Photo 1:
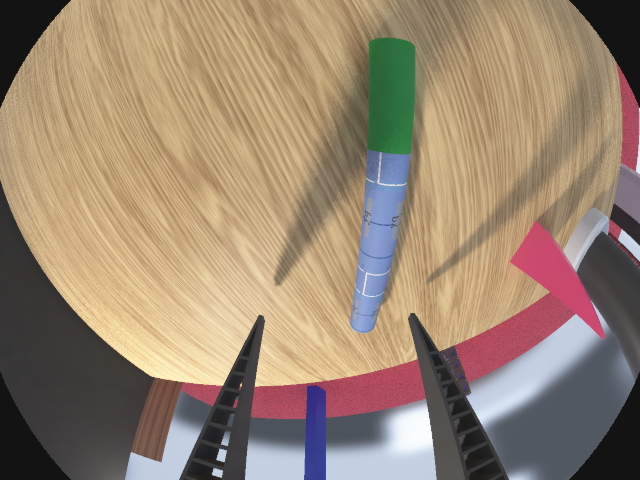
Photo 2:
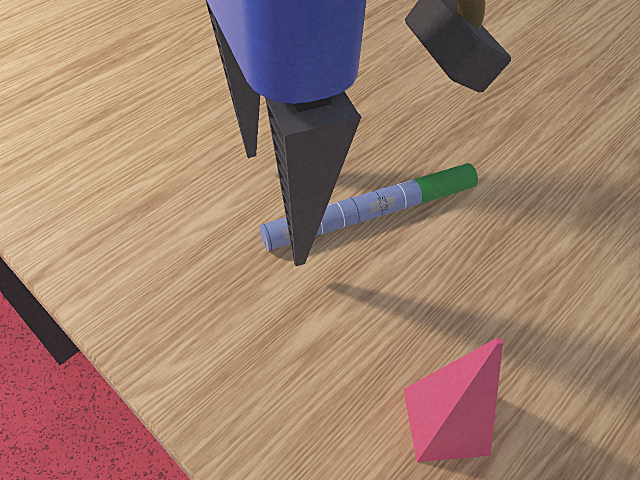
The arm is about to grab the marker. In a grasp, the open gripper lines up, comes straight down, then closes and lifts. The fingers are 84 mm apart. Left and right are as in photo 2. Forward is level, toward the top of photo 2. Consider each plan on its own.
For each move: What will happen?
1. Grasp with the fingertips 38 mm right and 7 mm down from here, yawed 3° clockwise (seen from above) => It's held firmly, and lifts cleanly.
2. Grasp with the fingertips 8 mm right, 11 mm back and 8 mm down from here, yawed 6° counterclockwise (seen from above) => It's held firmly, and lifts cleanly.
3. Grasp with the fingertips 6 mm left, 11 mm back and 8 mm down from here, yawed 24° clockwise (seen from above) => It slips out as the fingers close.
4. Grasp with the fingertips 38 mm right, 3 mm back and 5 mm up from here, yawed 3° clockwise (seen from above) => The fingers miss it, and close on air.
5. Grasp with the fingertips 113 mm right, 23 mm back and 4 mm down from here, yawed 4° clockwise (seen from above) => A finger hits the marker on the way in.
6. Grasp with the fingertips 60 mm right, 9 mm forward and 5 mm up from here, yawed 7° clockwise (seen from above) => The fingers miss it, and close on air.
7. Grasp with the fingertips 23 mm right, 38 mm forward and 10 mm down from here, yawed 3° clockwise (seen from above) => A finger hits the marker on the way in.
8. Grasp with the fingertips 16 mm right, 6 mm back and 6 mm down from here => It's held firmly, and lifts cleanly.
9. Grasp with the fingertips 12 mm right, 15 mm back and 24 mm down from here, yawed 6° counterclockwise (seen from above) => A finger hits the table on the way in.
